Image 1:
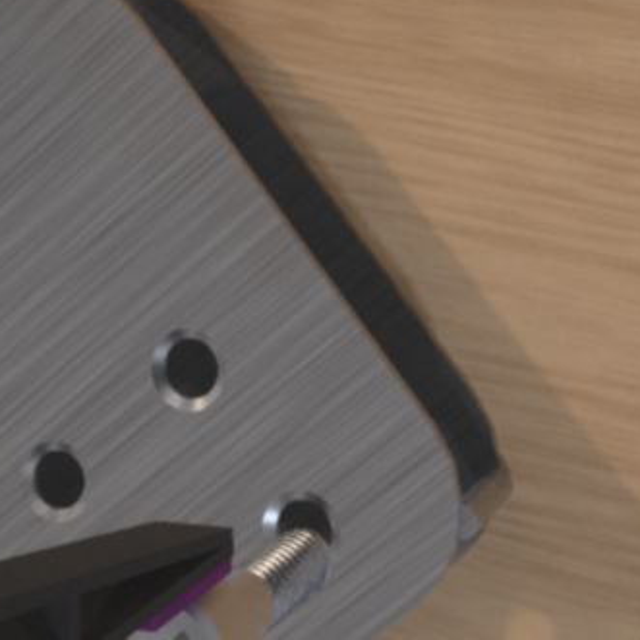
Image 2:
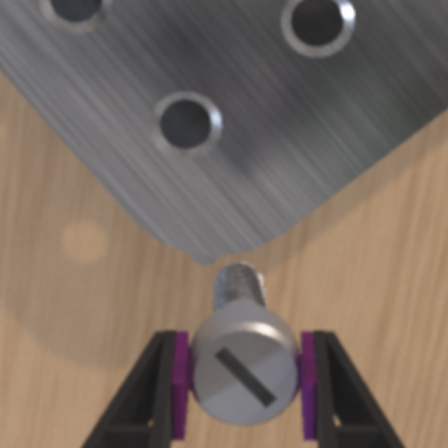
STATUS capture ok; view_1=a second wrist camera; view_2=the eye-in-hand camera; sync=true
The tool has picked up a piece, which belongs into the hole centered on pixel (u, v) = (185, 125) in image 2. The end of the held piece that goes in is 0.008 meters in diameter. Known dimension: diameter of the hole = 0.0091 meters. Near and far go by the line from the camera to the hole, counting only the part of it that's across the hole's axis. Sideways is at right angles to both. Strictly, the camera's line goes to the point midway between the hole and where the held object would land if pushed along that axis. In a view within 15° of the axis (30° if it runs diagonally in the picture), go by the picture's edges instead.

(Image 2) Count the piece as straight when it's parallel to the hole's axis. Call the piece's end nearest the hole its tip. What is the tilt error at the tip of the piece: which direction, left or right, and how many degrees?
Left, 2°
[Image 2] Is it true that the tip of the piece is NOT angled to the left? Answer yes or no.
no
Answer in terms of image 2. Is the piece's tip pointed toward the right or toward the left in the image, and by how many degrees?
Toward the left, 2°
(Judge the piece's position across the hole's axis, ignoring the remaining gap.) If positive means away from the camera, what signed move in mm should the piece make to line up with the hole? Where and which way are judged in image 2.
-15.4 mm
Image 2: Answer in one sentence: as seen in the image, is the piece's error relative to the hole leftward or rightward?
Its error is rightward.
